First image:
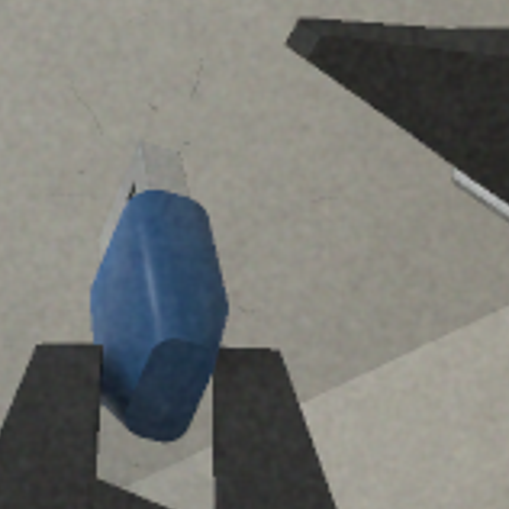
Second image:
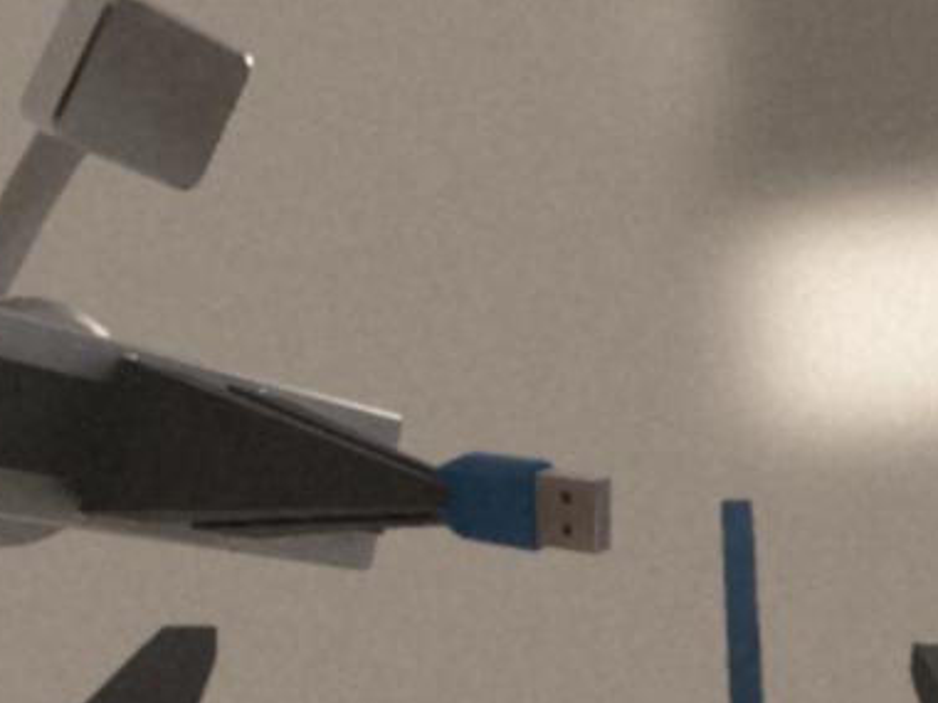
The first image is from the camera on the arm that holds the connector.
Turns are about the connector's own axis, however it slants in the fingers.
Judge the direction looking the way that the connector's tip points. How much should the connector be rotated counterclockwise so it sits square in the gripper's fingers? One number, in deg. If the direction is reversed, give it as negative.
19

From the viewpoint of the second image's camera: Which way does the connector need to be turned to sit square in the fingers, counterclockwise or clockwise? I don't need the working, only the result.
Clockwise
